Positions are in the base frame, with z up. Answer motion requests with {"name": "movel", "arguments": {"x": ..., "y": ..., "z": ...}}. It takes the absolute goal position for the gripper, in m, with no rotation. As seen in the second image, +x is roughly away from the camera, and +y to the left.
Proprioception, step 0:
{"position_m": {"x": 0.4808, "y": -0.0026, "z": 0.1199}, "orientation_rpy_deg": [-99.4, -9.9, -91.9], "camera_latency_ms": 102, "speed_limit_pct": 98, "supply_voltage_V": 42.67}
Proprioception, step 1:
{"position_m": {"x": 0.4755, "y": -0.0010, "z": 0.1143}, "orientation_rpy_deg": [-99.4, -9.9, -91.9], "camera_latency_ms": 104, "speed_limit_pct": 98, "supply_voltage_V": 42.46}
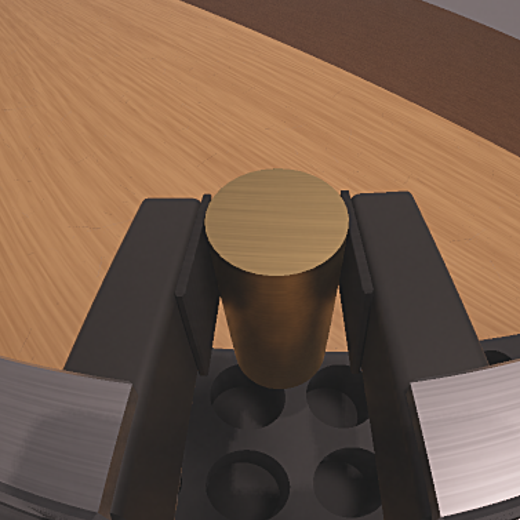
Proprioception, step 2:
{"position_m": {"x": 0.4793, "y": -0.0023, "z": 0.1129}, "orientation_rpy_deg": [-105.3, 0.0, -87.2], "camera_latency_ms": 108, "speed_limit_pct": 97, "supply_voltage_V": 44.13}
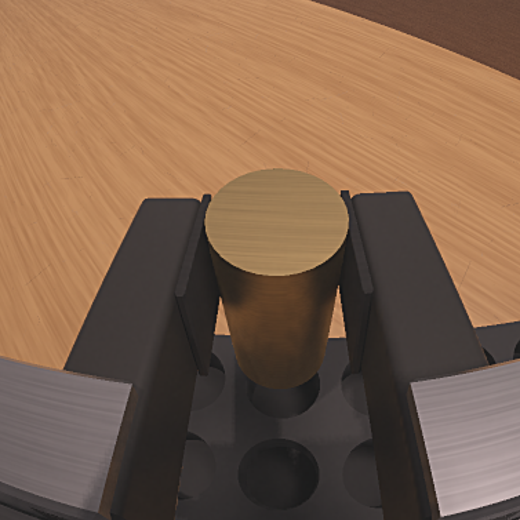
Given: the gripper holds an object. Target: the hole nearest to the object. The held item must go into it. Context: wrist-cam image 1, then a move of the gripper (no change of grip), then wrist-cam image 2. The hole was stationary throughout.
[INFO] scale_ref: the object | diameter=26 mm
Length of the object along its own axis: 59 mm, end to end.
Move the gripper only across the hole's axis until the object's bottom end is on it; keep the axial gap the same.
{"name": "movel", "arguments": {"x": 0.4789, "y": -0.0018, "z": 0.1129}}
